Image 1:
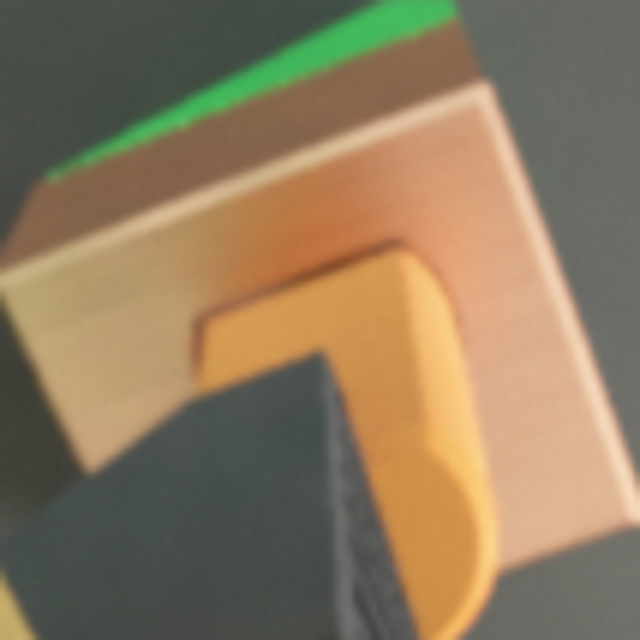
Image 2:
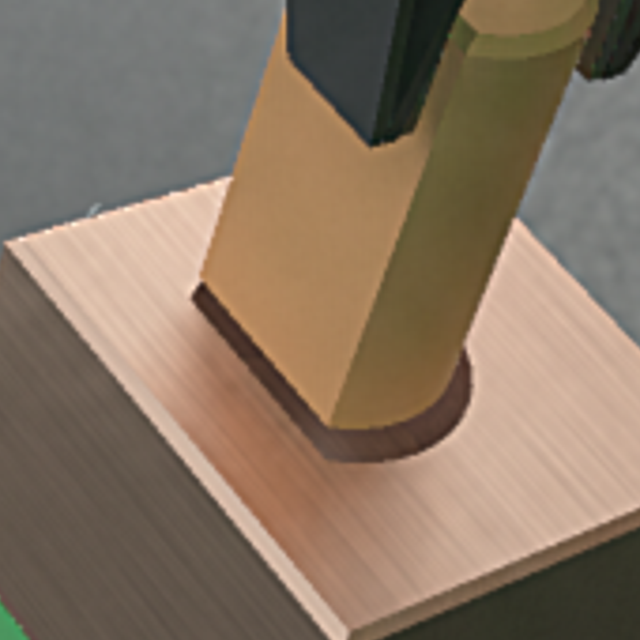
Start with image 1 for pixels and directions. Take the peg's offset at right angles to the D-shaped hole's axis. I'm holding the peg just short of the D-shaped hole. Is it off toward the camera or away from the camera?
It's off toward the camera.
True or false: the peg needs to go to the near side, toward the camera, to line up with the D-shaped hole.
False
